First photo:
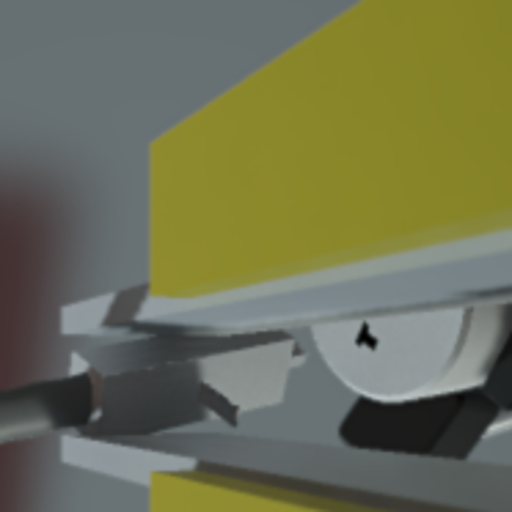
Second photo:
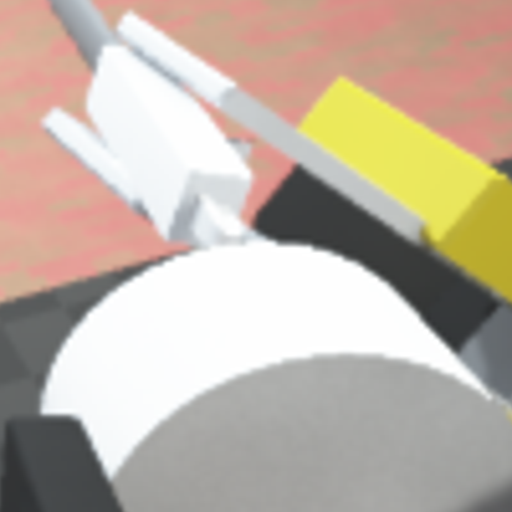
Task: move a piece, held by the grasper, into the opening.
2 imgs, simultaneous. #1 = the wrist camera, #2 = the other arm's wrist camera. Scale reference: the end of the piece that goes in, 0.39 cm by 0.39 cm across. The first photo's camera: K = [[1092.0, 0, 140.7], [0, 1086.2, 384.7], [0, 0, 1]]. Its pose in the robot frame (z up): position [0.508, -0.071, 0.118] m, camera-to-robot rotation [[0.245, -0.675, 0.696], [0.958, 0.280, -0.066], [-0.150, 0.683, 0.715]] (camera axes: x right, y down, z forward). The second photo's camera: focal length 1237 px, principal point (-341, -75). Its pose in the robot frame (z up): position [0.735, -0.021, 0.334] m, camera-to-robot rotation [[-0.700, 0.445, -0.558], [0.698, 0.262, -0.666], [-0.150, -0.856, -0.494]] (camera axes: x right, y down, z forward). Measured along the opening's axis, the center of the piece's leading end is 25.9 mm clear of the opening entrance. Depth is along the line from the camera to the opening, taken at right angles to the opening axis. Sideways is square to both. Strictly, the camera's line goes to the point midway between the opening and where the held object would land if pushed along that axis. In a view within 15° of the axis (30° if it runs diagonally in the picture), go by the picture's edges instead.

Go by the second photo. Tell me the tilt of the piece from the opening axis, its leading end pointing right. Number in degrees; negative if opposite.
-2
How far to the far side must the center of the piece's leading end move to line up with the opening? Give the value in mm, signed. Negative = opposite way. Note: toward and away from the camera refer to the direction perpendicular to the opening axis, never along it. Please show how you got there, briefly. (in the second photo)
Leading end at (228, 238), opening at (259, 333)
Gap along the axis ≈ 25.9 mm
Pushed straight in, it lands at (344, 391)
Its miss has a component of 92.7 px to the far side
Scale that way ≈ 8.95 px/mm
Offset = 92.7 / 8.95 = 10.4 mm
Final answer: -10.4
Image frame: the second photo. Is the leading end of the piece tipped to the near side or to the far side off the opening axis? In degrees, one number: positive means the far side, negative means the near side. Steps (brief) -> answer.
Leading end at (228, 238)
50 mm back along its center line: (92, 37)
If it were straight, that would be at (89, 57)
The difference has a component of 15.6 px to the near side
At about 5.96 px/mm, that's 15.6 / 5.96 = 2.6 mm
Its rear end leans asin(2.6 / 50) = 3° that way, so its leading end points to the far side
Final answer: 3
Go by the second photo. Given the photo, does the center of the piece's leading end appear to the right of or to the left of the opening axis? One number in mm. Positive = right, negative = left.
3.1
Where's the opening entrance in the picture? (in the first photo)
(367, 339)
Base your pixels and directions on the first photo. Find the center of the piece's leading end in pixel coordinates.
(300, 352)
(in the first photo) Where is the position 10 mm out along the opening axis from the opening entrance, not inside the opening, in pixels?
(325, 344)
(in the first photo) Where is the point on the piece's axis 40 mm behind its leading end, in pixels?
(62, 403)
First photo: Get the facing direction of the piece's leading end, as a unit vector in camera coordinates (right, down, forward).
[0.82, -0.18, 0.54]
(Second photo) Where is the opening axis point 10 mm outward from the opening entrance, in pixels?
(215, 271)
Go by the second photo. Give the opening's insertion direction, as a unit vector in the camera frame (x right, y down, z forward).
[-0.02, 0.31, -0.95]
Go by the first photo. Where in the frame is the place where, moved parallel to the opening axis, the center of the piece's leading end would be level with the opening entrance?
(418, 336)
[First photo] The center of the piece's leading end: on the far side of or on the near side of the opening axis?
Near side
